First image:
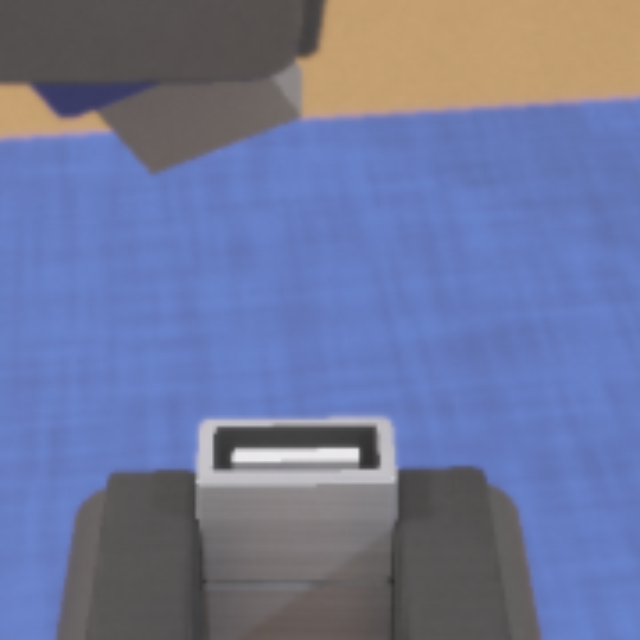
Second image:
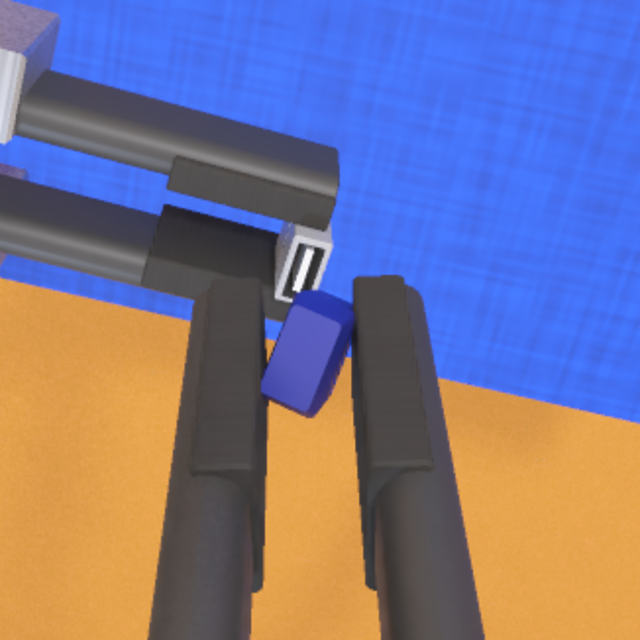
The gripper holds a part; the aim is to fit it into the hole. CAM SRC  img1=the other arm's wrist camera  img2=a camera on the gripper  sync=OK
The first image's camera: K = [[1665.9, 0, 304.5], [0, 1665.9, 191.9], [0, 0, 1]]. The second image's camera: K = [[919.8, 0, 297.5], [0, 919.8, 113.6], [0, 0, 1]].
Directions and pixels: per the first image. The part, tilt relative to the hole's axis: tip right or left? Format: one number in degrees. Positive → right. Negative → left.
+28.2

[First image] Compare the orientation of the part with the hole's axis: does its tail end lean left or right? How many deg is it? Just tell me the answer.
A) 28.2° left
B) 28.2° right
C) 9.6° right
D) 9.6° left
A

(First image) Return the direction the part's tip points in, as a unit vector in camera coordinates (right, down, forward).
[0.47, 0.58, 0.66]

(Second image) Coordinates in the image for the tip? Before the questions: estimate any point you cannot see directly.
(327, 339)

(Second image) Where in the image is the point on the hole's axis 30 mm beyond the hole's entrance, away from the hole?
(304, 358)

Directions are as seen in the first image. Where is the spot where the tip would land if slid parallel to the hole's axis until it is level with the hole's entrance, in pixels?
(237, 426)

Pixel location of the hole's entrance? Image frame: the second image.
(303, 272)

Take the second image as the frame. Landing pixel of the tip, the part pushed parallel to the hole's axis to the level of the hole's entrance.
(323, 256)

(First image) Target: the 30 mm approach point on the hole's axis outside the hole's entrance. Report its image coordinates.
(292, 136)

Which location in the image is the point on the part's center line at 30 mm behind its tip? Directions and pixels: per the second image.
(307, 352)

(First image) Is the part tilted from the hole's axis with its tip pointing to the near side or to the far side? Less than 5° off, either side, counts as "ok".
far side

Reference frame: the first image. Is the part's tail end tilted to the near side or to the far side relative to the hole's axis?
near side

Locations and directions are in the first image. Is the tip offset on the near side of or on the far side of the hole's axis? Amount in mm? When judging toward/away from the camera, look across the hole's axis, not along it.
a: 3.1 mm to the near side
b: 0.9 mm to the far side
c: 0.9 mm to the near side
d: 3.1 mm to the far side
d

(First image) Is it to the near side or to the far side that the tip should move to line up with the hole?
near side

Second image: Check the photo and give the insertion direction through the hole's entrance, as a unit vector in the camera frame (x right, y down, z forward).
[0.00, -0.38, 0.93]

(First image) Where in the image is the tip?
(227, 123)

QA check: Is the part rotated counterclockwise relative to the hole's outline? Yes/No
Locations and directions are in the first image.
No

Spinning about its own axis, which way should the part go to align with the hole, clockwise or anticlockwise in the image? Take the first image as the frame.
It should go anticlockwise.

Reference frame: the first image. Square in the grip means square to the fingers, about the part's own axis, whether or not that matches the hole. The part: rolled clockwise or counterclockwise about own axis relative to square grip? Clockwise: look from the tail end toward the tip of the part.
clockwise

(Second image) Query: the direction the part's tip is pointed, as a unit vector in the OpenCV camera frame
[0.13, 0.17, 0.98]

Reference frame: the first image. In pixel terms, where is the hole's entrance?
(296, 447)

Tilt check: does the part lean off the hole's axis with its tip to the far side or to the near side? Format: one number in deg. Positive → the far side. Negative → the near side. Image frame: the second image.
+32.3
